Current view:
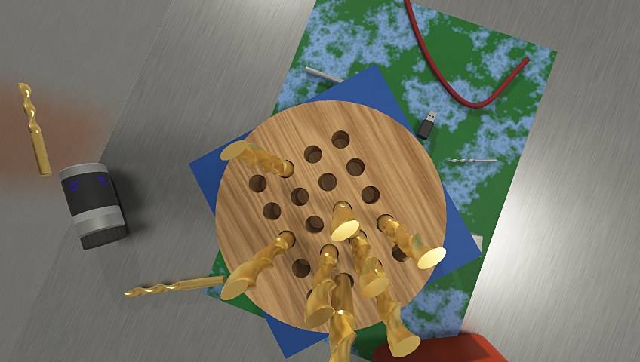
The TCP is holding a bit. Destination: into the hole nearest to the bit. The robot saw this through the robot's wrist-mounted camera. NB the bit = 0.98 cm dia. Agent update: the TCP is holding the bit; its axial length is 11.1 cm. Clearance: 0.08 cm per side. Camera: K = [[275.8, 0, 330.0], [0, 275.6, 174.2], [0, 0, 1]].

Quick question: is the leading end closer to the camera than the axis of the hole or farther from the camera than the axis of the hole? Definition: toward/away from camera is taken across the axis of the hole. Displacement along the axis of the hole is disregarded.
Closer
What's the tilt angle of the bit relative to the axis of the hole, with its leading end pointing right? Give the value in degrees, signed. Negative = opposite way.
0
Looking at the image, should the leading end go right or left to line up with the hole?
Right
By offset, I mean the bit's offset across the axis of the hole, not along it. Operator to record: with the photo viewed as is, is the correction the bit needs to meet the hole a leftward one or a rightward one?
Rightward
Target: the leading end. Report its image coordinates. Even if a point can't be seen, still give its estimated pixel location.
[341, 282]
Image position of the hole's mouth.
[344, 282]
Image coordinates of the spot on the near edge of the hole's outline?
[344, 272]
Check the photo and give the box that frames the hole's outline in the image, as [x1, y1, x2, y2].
[334, 272, 353, 291]
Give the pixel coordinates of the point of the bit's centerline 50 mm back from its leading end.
[342, 324]
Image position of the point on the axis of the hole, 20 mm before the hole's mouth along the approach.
[345, 295]
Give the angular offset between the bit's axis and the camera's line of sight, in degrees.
17°
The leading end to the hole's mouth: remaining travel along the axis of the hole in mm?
12.1 mm
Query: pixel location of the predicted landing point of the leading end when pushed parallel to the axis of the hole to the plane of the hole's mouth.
[341, 275]
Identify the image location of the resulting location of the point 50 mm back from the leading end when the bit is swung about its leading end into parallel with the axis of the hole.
[342, 327]
